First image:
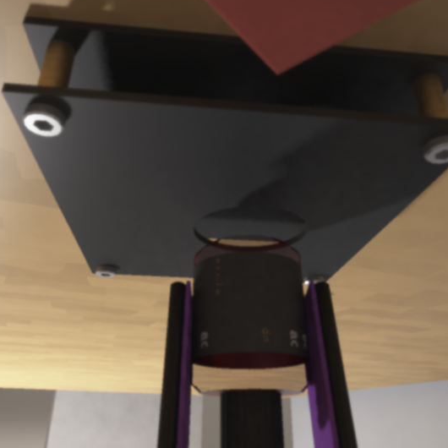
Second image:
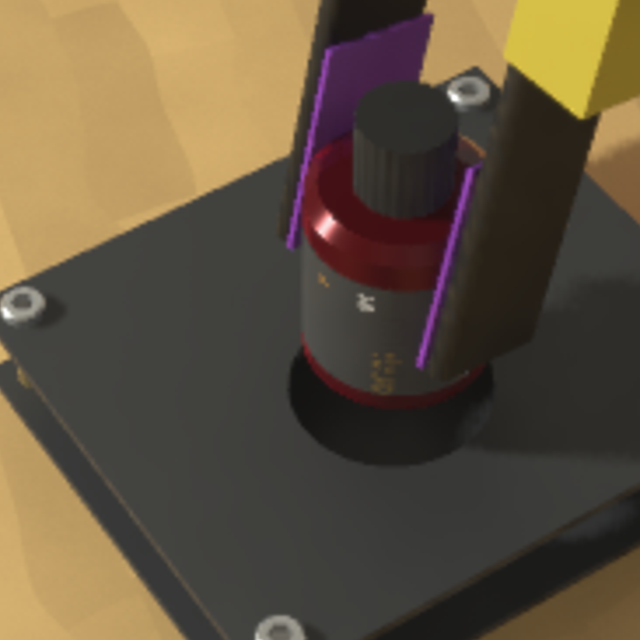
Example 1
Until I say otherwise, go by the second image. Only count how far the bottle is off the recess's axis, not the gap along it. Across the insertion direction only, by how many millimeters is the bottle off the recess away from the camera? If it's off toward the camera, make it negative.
+2 mm
